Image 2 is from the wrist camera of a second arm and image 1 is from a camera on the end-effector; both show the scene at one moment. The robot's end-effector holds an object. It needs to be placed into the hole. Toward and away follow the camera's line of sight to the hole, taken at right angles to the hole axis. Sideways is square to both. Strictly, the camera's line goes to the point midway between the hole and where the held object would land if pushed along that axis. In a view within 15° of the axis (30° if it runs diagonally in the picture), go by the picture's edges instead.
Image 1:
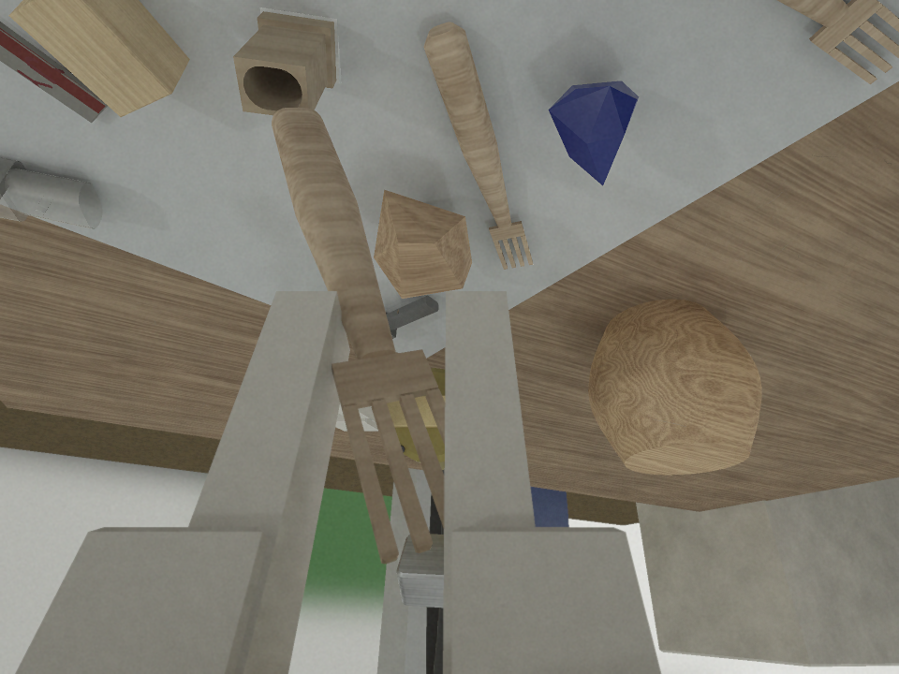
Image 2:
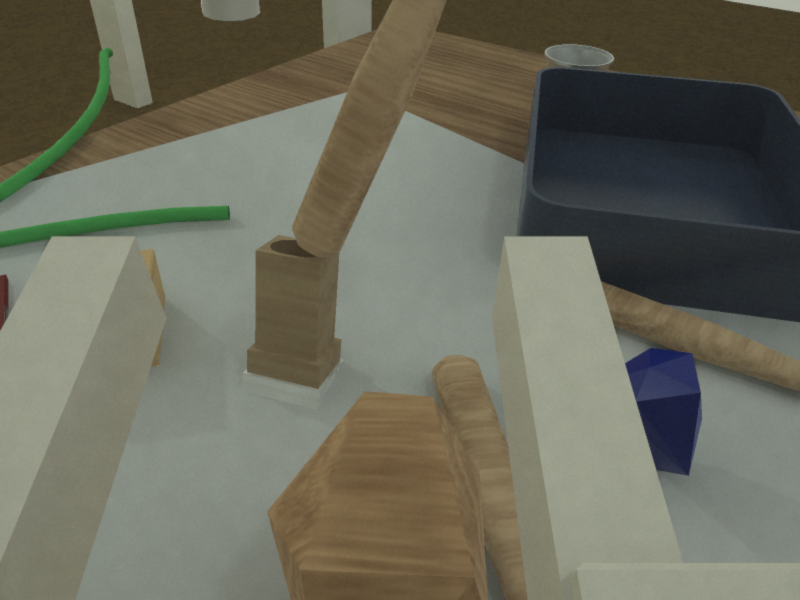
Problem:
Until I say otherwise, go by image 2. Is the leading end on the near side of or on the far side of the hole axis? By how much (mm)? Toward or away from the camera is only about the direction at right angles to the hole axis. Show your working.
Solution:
Image 2: leading end at (312, 248), hole at (298, 248)
Image 1: leading end at (296, 120), hole at (273, 89)
Let g be the gap along the axis, d the offset away from image 2's camera, and s the offset to the right in image 2
s ≈ 4.3 mm
In image 2 it looks 0.2 mm out along the axis: 0.94 g + 0.35 d = 0.2
In image 1 it looks 10.6 mm across the axis (right is positive): -0.86 d + 0.51 s = 10.6
Solving: g = 3.9 mm, d = -9.8 mm
=> 9.8 mm to the near side
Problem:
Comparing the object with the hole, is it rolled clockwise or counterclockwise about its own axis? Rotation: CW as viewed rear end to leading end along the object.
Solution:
Clockwise
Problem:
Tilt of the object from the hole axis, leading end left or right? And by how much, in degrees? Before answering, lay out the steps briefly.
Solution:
Leading end at (312, 248)
50 mm back along its center line: (376, 102)
If it were straight, that would be at (318, 82)
The difference has a component of 57.1 px right
At about 3.56 px/mm, that's 57.1 / 3.56 = 16.0 mm
Its rear end leans asin(16.0 / 50) = 19° that way, so its leading end points left
=> 19° left
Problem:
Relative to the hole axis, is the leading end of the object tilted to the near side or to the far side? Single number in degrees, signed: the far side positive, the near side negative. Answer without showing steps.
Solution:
8
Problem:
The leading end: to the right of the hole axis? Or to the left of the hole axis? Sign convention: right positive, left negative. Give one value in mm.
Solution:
4.3
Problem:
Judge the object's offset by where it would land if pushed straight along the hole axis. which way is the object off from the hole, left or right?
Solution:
right
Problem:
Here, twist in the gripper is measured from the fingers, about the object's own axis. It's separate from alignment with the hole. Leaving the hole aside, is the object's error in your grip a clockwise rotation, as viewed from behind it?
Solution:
Yes
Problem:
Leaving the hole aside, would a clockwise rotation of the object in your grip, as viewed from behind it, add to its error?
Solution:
Yes
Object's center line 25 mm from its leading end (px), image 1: (308, 155)
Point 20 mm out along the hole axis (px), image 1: (256, 114)
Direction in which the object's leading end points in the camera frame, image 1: [-0.34, -0.71, 0.61]
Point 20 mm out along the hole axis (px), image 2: (300, 189)
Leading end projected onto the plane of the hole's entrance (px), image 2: (311, 259)
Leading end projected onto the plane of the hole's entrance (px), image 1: (298, 115)
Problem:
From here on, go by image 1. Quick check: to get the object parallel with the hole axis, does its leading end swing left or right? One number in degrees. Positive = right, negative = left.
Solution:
17
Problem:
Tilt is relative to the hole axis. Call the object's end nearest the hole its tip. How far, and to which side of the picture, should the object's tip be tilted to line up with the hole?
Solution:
17° to the right
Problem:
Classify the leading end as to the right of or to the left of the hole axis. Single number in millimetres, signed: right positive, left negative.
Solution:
10.5
